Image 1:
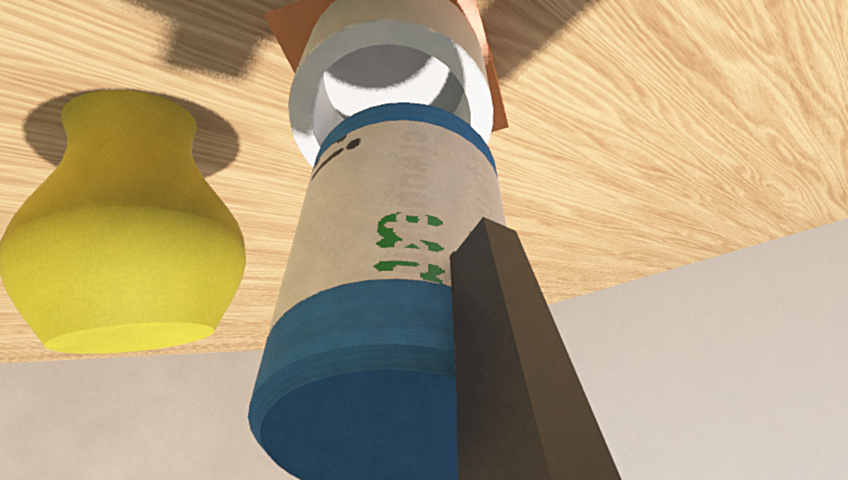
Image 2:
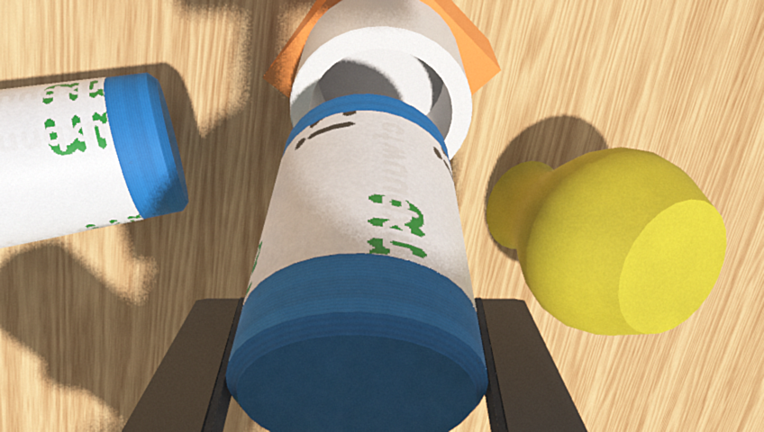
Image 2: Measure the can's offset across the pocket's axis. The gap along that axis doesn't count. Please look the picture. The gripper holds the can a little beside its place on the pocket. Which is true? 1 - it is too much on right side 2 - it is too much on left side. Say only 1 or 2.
2
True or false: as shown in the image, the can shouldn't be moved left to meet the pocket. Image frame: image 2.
True
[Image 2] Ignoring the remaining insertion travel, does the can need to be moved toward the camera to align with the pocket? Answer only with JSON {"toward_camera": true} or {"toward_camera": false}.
{"toward_camera": false}
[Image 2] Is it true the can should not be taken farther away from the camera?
No
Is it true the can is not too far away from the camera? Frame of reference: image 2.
Yes
